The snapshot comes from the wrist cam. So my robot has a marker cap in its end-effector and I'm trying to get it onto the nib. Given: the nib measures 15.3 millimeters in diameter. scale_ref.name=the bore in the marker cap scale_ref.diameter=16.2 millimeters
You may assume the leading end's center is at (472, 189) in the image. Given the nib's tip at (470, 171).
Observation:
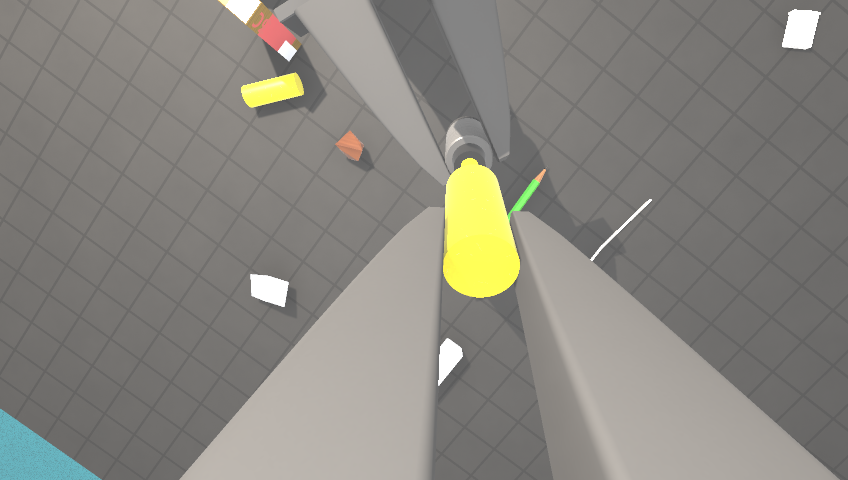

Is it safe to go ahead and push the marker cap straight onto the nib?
Yes. It's lined up and straight, so push it straight on.
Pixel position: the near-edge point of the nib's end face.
(469, 166)
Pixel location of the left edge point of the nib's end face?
(464, 172)
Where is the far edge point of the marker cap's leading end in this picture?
(474, 212)
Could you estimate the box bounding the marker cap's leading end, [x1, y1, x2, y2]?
[446, 164, 498, 212]
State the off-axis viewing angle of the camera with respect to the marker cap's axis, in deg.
23°
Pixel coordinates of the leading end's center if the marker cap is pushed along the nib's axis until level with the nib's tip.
(470, 171)
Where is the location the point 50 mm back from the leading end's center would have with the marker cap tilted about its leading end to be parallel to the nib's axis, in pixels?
(480, 265)
